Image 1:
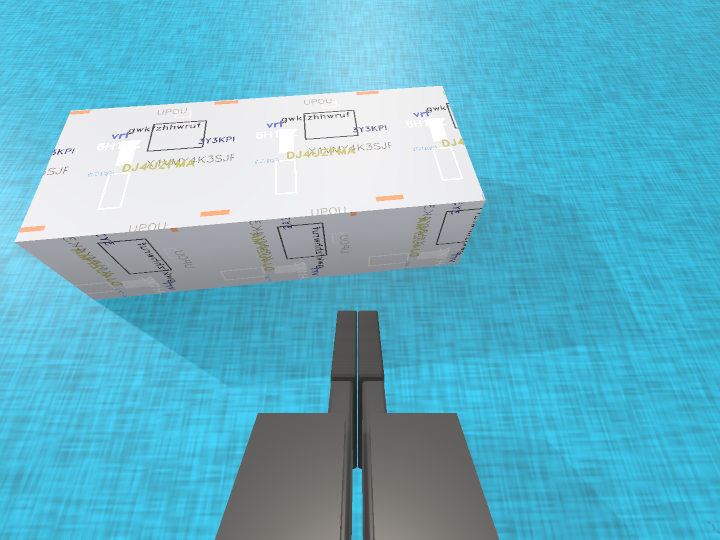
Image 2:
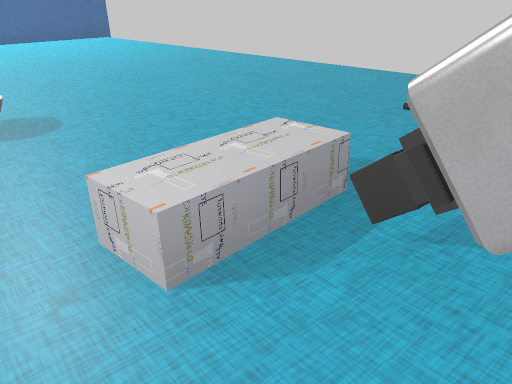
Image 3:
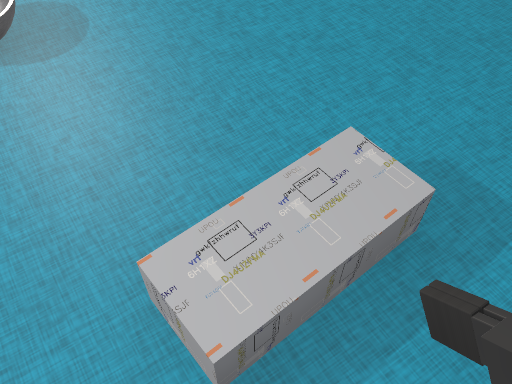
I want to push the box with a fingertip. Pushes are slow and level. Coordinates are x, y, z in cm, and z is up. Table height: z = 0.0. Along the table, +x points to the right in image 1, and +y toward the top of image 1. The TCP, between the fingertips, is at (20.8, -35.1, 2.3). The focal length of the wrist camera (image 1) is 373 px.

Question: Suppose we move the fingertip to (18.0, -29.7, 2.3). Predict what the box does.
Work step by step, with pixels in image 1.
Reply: The push goes from (357, 350) to (281, 204).
In image 1, it goes mostly up.
The center of mass is at (272, 190). Projected to the push's height, it's at (270, 182).
The push's line passes through the center of mass.
Pushing up, through the center of mass, slides it with almost no turn.
Answer: It slides along with almost no turn.

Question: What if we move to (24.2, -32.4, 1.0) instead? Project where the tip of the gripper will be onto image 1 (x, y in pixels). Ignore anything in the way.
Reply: (453, 289)

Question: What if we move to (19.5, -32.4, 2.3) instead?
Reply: (317, 269)

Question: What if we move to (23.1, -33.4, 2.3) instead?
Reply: (430, 298)

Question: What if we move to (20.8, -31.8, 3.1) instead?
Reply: (357, 242)
